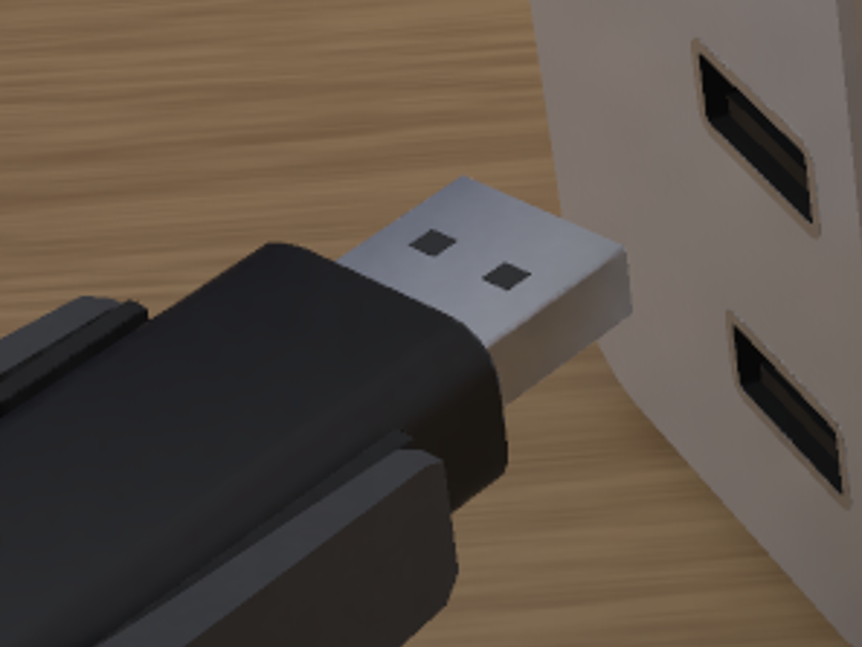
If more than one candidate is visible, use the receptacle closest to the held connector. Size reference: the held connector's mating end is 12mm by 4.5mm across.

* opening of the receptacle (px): x=755, y=136
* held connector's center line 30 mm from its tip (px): x=122, y=542
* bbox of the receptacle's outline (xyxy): [698, 49, 813, 226]
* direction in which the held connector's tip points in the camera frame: [0.59, -0.41, 0.69]
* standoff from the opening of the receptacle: 13 mm
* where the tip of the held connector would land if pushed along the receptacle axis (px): x=757, y=159
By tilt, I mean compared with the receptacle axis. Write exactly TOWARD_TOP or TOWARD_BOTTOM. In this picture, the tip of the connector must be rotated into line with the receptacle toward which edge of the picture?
TOWARD_BOTTOM
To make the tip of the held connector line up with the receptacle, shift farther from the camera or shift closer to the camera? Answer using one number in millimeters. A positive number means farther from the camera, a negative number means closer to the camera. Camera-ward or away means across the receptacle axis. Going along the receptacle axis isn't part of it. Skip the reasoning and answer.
-1
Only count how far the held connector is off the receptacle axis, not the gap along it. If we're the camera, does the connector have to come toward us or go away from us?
toward us
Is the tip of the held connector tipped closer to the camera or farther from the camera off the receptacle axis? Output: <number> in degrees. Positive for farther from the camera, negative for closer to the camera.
18
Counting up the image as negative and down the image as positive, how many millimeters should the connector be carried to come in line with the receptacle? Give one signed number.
-1 mm
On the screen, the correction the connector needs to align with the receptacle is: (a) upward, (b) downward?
(a) upward
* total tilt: 21°
